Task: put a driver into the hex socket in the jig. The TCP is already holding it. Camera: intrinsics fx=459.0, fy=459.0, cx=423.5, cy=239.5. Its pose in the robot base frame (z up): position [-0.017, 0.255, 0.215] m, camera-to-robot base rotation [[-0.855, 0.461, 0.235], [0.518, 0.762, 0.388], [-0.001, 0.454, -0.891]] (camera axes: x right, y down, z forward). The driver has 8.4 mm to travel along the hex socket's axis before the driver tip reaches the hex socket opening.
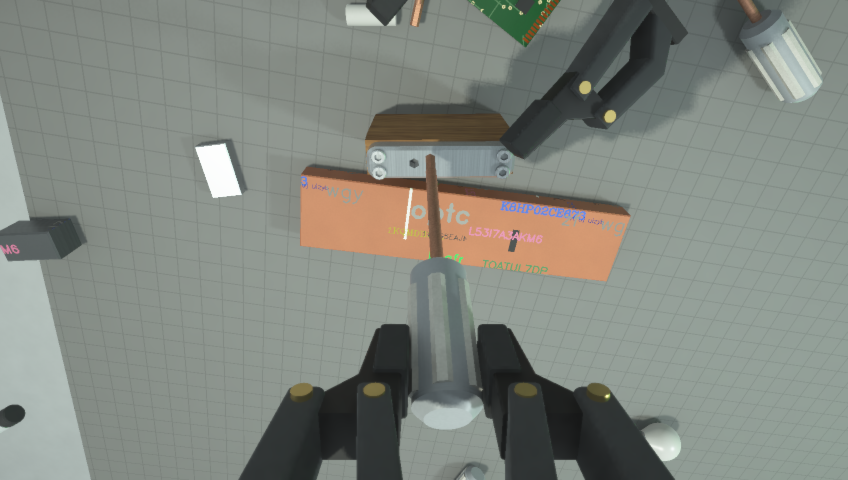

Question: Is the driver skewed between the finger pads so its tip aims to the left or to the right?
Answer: left

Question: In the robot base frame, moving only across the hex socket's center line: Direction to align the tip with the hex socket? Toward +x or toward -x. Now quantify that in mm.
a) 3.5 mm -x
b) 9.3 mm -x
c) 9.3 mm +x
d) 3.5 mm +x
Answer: c

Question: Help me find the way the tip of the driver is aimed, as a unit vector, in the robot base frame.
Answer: [-0.13, -0.27, -0.95]

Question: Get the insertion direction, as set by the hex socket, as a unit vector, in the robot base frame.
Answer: [-0.06, -0.10, -0.99]

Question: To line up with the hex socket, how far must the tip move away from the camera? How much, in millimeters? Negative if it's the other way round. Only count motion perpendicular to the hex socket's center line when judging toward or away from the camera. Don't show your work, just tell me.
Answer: 6.4

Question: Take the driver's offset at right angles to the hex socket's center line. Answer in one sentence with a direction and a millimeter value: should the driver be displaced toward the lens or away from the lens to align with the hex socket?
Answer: It should be displaced 6.4 mm away from the lens.

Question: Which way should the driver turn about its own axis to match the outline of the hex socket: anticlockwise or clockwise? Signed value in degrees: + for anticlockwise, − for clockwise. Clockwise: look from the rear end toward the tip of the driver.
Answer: 0

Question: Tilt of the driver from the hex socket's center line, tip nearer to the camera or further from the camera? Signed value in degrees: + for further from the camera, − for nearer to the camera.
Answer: -11

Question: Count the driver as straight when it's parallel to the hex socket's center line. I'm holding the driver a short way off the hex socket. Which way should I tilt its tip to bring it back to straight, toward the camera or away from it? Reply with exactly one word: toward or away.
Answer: away

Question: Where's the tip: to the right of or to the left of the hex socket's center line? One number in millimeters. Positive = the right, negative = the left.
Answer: 7.0

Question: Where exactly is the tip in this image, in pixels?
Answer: (430, 157)

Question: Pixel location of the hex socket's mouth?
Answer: (414, 163)

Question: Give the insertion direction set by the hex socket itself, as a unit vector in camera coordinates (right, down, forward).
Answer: [0.00, -0.55, 0.83]

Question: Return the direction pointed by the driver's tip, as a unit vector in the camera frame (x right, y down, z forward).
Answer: [-0.03, -0.70, 0.72]

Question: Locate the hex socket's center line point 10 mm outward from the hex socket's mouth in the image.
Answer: (413, 172)

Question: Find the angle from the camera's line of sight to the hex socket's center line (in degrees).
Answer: 24

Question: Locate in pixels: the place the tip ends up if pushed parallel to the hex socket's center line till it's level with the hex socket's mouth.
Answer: (429, 150)

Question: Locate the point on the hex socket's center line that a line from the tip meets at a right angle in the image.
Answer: (413, 171)

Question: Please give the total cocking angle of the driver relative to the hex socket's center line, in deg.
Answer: 11
